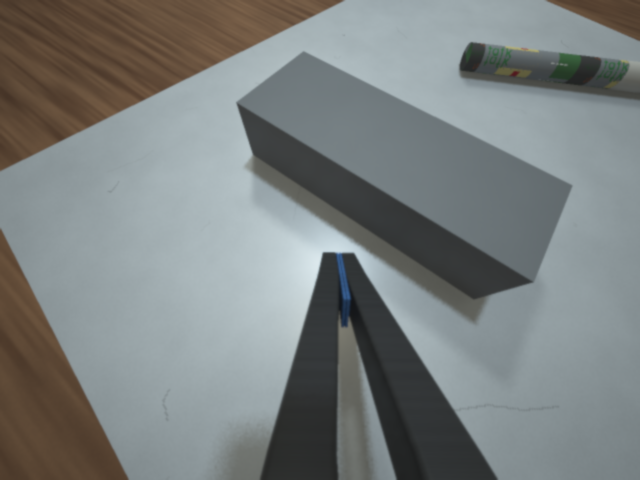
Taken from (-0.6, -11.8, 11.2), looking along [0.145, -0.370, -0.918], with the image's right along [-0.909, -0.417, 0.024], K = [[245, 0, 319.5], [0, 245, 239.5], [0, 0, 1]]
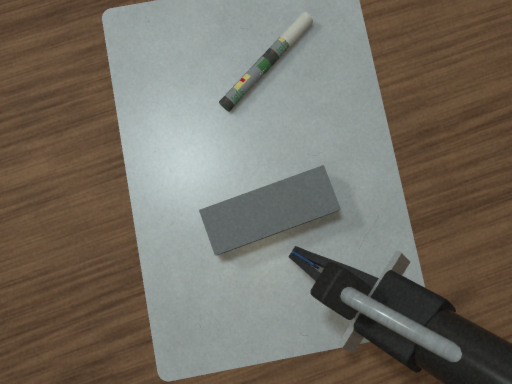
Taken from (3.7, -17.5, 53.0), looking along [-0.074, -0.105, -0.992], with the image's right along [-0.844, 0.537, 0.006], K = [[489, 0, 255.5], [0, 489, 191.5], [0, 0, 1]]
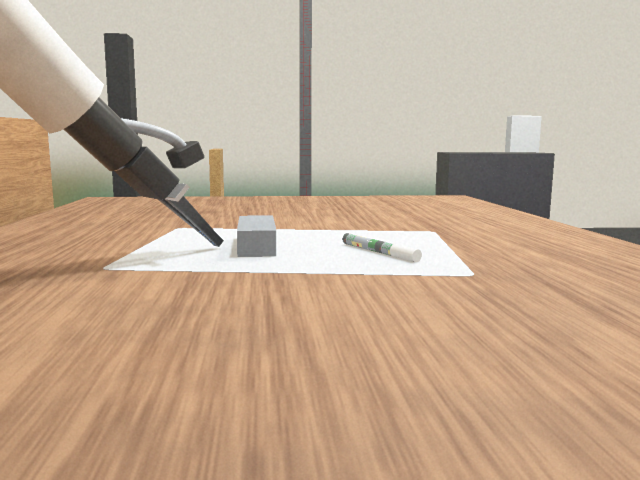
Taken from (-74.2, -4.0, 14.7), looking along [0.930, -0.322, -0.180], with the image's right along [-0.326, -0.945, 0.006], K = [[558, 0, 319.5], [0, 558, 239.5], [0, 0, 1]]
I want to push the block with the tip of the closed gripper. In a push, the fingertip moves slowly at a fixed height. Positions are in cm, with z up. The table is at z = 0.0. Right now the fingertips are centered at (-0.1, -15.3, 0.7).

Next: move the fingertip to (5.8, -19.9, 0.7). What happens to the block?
It slides, and turns clockwise by about 10° (seen from above).

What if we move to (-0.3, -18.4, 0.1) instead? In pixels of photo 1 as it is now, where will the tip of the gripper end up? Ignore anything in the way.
(362, 216)
